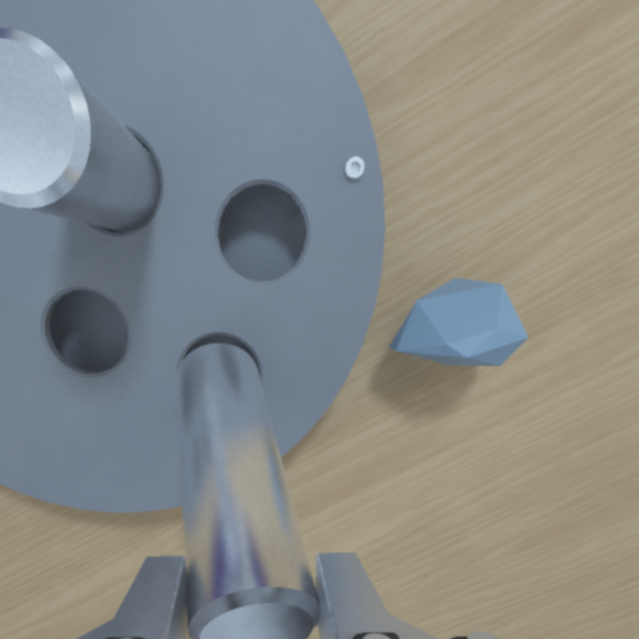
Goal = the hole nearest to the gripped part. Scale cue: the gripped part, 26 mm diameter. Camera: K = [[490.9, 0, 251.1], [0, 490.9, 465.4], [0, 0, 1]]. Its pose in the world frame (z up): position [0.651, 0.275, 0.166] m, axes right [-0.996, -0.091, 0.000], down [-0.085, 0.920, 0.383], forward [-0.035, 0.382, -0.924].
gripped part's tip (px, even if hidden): (217, 376)
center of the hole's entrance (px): (219, 376)
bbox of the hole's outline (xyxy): [179, 335, 259, 414]
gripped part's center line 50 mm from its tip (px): (234, 490)
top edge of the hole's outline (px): (218, 335)
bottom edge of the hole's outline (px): (220, 414)
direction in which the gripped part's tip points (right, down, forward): [-0.14, -0.69, 0.71]
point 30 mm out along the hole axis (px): (213, 399)
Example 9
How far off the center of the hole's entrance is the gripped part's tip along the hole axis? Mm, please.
Unclear when looking along the axis: roughly 2 to 20 mm. A look from the side would help.
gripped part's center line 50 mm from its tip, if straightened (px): (202, 424)
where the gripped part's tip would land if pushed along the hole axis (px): (219, 369)
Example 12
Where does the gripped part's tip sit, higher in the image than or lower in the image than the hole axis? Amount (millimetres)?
higher, 2.4 mm
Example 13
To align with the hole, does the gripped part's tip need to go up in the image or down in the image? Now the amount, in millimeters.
down, 2.4 mm
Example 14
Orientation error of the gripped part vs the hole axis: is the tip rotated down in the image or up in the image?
up
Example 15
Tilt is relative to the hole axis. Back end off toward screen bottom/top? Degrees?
Toward screen bottom, 21°
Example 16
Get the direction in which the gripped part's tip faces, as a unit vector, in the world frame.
[0.17, -0.35, -0.92]
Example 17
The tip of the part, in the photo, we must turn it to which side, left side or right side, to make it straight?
right
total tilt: 23°
